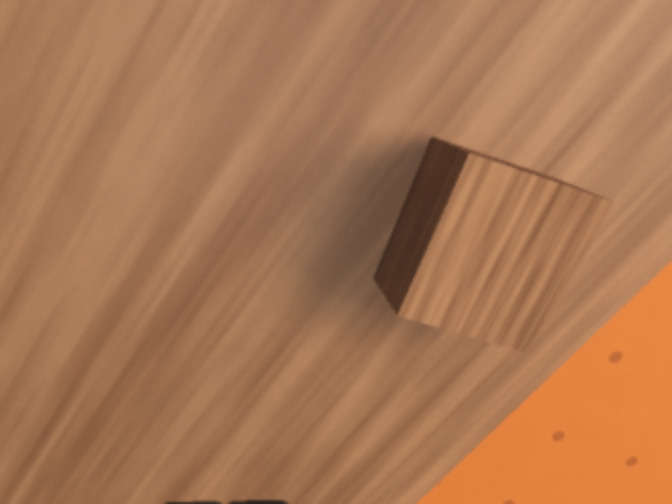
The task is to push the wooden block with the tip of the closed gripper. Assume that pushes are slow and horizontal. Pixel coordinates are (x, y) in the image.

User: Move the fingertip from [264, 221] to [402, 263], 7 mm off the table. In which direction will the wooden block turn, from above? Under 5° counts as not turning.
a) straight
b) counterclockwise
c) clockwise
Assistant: b
